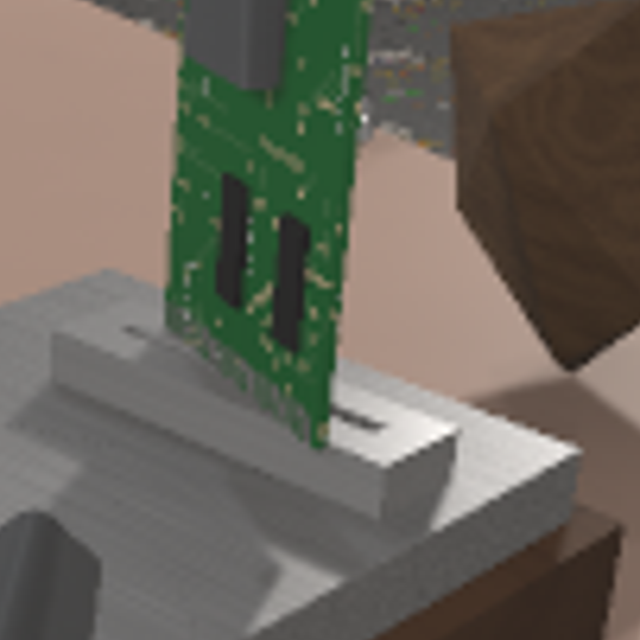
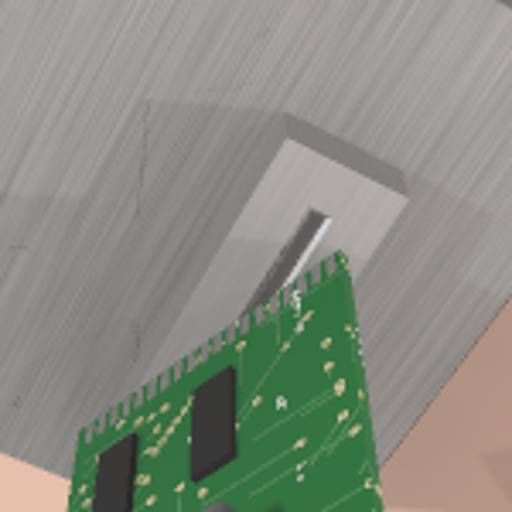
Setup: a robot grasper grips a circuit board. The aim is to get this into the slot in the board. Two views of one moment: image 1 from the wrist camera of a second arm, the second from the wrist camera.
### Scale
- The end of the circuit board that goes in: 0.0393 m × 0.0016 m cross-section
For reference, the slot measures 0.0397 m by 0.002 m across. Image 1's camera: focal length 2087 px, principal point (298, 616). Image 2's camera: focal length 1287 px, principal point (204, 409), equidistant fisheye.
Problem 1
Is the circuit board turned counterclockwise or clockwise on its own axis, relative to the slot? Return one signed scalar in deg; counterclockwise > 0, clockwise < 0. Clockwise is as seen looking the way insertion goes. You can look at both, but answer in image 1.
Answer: -22
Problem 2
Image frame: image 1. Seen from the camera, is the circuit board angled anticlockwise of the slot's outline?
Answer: No
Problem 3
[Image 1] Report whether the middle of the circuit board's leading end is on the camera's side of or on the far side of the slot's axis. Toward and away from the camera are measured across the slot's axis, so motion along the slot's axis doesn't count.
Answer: camera's side
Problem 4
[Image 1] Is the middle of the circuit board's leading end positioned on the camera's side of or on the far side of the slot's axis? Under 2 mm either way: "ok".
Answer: camera's side
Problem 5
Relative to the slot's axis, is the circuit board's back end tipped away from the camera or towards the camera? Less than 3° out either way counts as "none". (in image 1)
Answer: none
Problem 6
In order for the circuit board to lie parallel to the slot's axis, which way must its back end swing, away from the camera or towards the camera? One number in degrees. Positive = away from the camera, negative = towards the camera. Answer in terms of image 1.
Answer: 0
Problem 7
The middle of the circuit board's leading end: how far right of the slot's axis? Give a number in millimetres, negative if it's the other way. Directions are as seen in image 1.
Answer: -1.0
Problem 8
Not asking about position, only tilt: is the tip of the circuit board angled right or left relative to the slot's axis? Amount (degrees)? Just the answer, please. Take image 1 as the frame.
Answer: 0°
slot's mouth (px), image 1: (249, 376)
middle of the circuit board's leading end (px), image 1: (240, 384)
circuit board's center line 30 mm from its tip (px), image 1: (259, 143)
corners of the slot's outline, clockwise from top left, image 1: (125, 330), (135, 326), (383, 426), (373, 431)
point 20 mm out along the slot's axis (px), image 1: (262, 221)
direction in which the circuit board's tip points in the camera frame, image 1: [-0.09, 0.86, 0.50]
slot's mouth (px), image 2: (232, 350)
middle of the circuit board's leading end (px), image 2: (207, 347)
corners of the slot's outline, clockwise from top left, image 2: (310, 212), (326, 220), (165, 471), (150, 465)
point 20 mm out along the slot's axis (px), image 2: (232, 459)
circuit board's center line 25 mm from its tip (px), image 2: (202, 488)
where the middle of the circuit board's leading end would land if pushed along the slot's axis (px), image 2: (207, 347)
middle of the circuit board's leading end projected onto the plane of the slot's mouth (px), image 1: (240, 385)
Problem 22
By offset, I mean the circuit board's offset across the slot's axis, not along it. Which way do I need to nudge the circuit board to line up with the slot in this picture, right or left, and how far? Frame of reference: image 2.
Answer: Right, 3.0 mm
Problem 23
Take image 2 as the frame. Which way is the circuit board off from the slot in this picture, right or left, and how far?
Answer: Left, 3.0 mm
